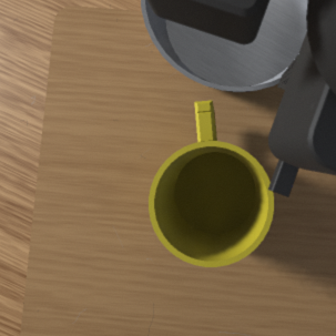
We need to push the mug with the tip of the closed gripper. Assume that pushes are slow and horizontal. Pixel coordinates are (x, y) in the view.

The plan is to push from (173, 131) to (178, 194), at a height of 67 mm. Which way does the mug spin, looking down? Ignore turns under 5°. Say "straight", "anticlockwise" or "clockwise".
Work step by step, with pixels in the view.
In the view, it goes mostly down.
The center of mass is at (213, 188).
The push's line passes left of the center of mass.
Pushing down, left of the center of mass, turns it counterclockwise.
Answer: anticlockwise
